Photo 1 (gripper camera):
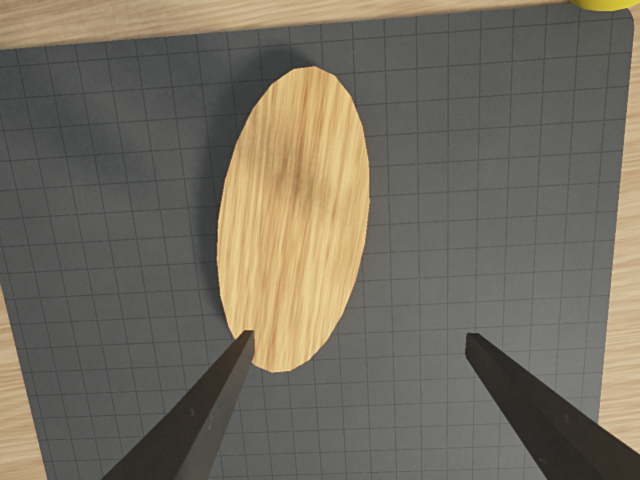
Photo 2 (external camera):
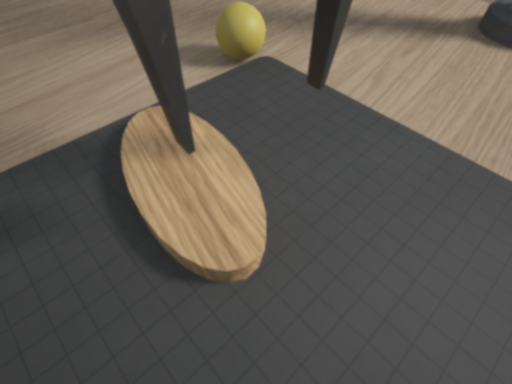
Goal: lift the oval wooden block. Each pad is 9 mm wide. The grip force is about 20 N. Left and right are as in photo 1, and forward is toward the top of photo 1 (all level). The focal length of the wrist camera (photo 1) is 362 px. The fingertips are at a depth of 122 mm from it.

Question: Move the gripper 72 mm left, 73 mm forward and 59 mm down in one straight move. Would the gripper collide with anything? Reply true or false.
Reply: true

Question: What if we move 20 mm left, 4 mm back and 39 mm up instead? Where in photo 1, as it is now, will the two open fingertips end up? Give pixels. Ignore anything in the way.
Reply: (141, 431) and (439, 437)
